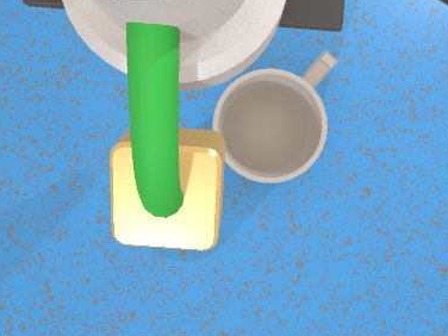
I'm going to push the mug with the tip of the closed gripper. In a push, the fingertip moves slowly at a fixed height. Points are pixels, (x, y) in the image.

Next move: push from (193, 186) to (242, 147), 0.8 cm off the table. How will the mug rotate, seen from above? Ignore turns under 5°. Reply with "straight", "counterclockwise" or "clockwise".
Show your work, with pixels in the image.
In the image, it goes mostly right.
The center of mass is at (272, 122).
The push's line passes through the center of mass.
Pushing right, through the center of mass, slides it with almost no turn.
Answer: straight
